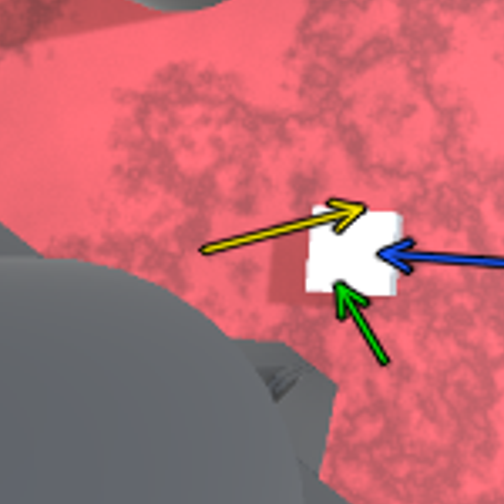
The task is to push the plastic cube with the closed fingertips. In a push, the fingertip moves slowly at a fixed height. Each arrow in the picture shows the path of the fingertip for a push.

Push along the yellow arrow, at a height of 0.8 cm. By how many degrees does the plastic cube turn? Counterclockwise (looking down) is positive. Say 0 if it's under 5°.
-33
